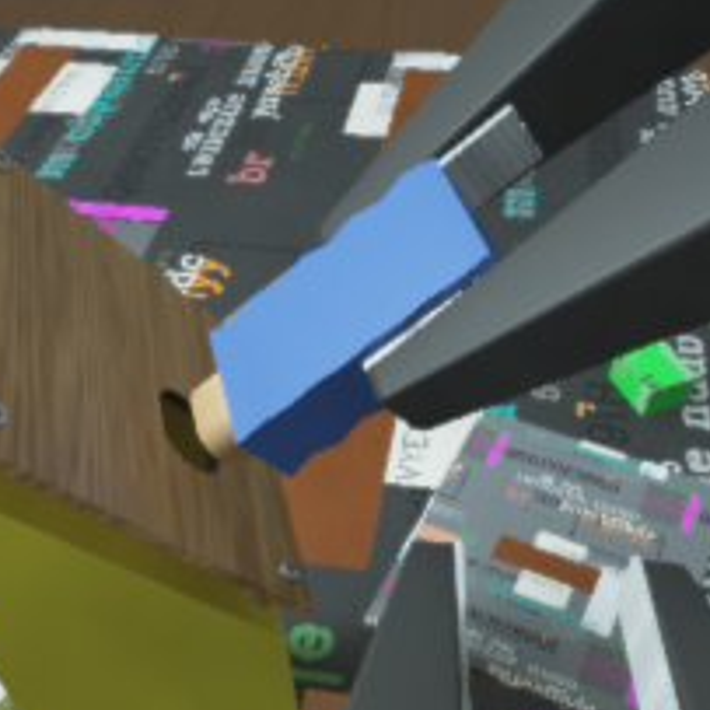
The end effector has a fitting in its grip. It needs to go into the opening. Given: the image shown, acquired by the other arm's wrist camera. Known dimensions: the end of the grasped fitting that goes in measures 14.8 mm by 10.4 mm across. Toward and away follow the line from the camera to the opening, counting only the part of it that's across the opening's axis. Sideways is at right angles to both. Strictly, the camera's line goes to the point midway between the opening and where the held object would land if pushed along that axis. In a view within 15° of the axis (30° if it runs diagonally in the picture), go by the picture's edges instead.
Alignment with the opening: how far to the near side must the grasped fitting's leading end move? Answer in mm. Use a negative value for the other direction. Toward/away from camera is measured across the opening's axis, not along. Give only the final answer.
-2.2
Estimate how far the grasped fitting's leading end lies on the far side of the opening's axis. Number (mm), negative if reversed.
-2.2
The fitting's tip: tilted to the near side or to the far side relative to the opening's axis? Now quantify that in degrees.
0°
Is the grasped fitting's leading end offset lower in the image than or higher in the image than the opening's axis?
Lower
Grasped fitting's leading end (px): x=216, y=429
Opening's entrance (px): x=189, y=431
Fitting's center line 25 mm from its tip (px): x=336, y=338
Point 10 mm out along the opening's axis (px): x=234, y=396
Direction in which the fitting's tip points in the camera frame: [-0.78, 0.53, 0.34]
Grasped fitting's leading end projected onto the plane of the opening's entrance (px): x=194, y=446
